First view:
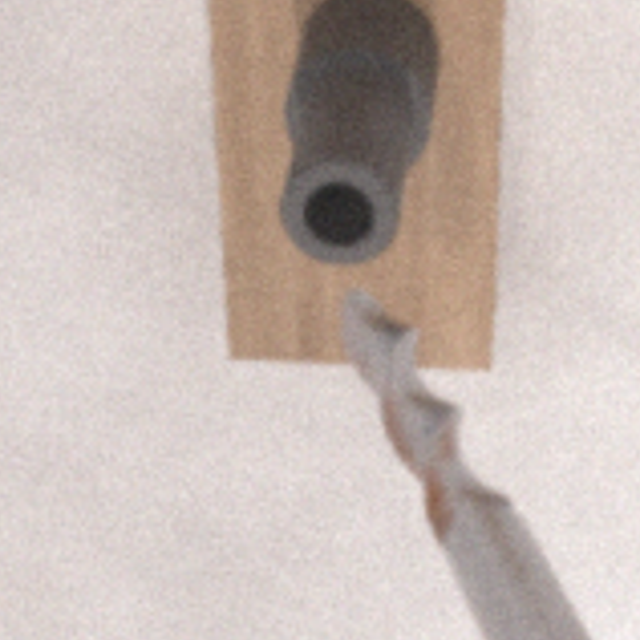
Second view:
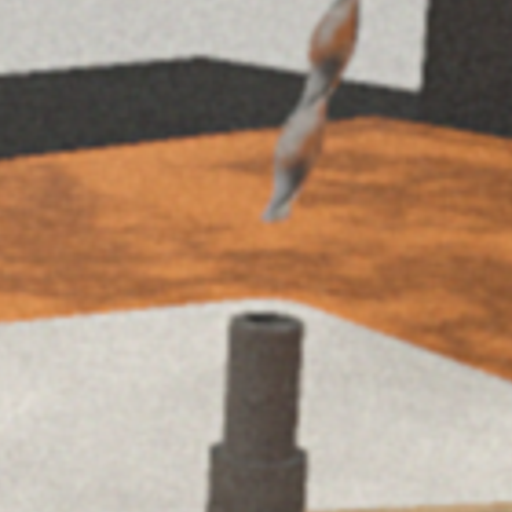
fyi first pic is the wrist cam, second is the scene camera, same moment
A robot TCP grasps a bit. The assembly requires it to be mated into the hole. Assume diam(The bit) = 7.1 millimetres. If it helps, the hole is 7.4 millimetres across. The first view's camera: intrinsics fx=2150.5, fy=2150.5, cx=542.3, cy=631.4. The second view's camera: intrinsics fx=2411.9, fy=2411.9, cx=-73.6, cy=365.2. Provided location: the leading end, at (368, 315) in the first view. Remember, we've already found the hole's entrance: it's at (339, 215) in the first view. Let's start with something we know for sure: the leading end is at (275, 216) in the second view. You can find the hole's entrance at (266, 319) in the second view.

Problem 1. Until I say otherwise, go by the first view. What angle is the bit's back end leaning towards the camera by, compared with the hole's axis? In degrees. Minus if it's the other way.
11
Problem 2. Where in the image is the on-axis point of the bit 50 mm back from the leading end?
(495, 560)
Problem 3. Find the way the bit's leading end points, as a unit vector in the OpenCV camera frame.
[-0.26, -0.50, 0.83]
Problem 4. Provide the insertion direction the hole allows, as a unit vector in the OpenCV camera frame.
[0.02, -0.63, 0.77]
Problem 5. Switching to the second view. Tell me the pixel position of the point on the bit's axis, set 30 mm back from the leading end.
(333, 40)
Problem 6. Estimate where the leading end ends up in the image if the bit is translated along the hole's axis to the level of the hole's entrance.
(269, 325)
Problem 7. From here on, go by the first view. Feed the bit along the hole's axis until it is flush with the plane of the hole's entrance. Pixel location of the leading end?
(382, 227)
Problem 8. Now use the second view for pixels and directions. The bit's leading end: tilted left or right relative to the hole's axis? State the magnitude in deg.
Left, 14°
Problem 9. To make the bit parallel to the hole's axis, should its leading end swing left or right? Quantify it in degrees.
Right, 14°
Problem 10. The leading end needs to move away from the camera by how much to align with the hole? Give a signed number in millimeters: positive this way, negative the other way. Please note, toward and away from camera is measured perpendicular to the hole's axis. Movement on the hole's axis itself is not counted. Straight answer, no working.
4.5
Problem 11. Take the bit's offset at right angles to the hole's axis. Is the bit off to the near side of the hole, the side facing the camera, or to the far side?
near
